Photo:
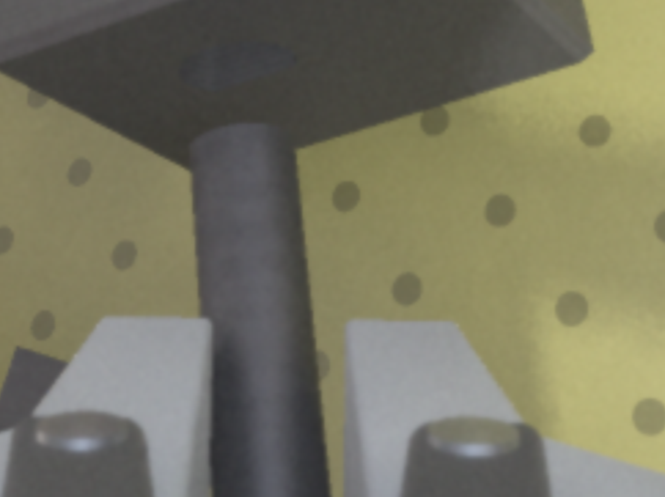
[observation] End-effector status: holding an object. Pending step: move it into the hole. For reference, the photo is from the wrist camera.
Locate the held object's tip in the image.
(242,147)
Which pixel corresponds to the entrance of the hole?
(237,67)
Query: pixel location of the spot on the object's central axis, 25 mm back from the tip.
(270,485)
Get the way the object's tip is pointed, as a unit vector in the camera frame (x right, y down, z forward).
[-0.08, -0.82, 0.57]
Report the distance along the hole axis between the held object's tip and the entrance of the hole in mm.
6.6 mm
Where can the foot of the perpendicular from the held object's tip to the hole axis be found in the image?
(246,146)
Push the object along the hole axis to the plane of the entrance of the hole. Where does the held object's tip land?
(233,67)
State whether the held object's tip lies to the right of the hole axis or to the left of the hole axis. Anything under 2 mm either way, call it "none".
none
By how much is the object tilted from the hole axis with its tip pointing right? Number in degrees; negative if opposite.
1.2
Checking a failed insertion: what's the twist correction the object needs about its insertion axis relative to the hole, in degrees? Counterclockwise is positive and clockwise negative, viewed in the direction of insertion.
29.5°
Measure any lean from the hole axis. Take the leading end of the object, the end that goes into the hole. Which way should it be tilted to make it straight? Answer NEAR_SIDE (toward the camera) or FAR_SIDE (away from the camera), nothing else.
NEAR_SIDE
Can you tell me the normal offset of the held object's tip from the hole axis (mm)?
0.3 mm
